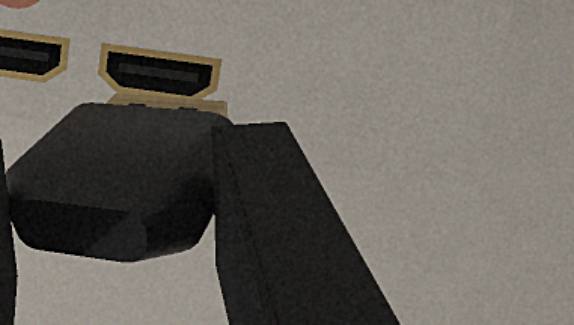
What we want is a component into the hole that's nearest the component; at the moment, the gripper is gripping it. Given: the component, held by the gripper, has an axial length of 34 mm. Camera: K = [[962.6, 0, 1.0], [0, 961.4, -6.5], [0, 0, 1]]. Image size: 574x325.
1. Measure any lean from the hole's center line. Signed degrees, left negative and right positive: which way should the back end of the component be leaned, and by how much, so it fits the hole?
+14°
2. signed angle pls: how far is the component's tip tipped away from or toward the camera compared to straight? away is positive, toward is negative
+5°
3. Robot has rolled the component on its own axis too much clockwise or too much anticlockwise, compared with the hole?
anticlockwise
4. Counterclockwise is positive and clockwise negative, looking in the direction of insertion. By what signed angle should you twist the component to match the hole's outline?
-10°
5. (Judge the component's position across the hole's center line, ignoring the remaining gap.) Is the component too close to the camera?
Yes.
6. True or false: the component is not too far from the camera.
True
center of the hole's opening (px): [157, 74]
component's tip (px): [171, 114]
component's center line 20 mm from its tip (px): [123, 174]
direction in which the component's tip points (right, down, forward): [0.41, -0.21, 0.89]
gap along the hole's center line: 17 mm
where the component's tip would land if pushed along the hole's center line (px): [173, 60]
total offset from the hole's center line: 3 mm
